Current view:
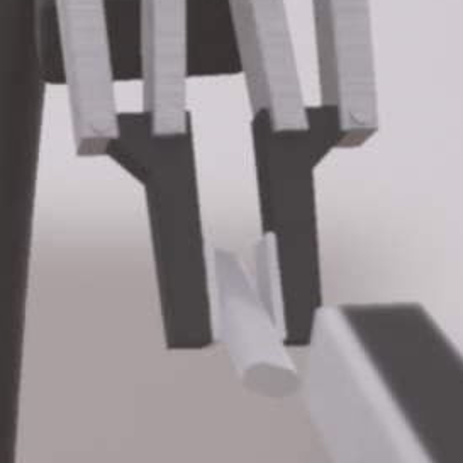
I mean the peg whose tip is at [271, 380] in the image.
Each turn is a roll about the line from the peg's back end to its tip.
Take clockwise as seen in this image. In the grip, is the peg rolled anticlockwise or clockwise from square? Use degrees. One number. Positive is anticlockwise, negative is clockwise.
-19
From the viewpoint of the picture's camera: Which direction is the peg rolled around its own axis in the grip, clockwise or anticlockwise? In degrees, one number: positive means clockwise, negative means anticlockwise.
19
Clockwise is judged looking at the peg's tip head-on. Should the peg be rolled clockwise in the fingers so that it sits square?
No
